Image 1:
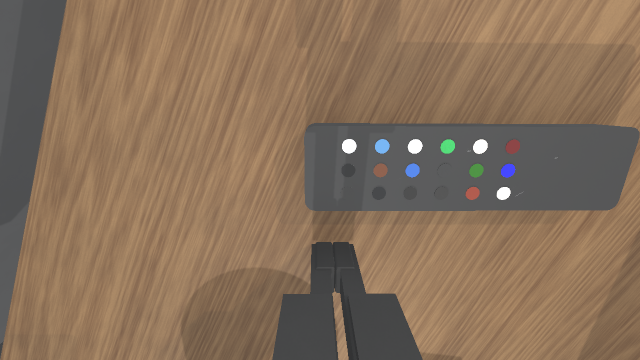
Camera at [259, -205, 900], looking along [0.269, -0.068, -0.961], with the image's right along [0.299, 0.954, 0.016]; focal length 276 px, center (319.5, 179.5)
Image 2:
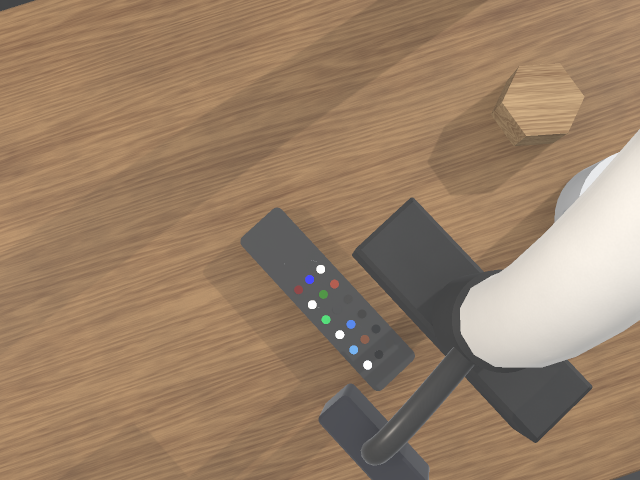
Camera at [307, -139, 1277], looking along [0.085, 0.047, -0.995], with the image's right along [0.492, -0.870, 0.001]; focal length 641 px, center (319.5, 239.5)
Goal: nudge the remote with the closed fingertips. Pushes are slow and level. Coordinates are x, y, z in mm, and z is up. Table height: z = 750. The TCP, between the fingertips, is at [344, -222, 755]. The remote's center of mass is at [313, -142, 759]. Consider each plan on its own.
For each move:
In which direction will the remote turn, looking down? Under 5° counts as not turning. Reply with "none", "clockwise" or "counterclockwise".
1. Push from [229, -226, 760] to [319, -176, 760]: counterclockwise
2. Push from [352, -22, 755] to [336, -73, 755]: none
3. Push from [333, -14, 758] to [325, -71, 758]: none
